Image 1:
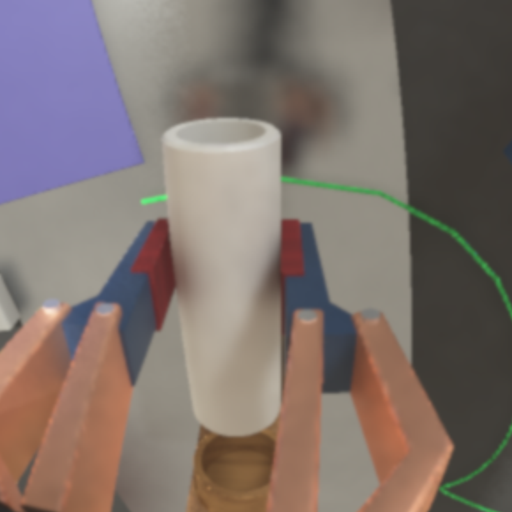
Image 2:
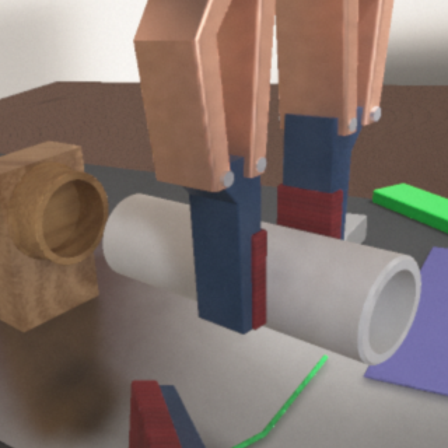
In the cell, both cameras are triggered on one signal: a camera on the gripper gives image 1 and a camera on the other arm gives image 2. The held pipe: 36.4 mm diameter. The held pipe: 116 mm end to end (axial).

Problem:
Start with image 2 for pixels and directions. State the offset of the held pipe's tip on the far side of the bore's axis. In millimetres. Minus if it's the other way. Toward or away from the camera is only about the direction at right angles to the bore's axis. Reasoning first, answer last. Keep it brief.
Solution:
Image 2: tip at (133, 234), bore at (73, 219)
Image 1: tip at (236, 403), bore at (242, 458)
Let g be the gap along the axis, d the offset away from image 2's camera, and s the offset downward in image 2
s ≈ -1.0 mm
In image 2 it looks 27.3 mm out along the axis: 0.66 g + 0.75 d = 27.3
In image 1 it looks -0.3 mm across the axis (right is positive): -0.79 d + 0.62 s = -0.3
Solving: g = 41.8 mm, d = -0.4 mm
Answer: -0.4

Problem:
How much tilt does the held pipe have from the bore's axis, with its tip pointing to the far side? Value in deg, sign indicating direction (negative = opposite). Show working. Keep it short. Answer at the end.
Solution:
If it were straight, the held pipe would be seen about 47° from end-on
It's seen about 47° from end-on
Its tail end leans 47 - 47 = 0°
Answer: 0

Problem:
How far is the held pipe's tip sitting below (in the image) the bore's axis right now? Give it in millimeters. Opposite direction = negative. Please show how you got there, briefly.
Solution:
Tip at (133, 234), bore at (73, 219)
Gap along the axis ≈ 41.6 mm
Pushed straight in, it lands at (74, 217)
Its miss has a component of 2.0 px toward the top of the picture
Scale that way ≈ 2.06 px/mm
Offset = 2.0 / 2.06 = 1.0 mm
Answer: -1.0
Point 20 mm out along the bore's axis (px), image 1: (239, 433)
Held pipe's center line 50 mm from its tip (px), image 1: (229, 309)
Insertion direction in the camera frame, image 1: [0.00, 0.95, 0.31]
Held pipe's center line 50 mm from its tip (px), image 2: (224, 262)
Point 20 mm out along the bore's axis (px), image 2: (101, 227)
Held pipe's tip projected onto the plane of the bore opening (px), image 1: (241, 460)
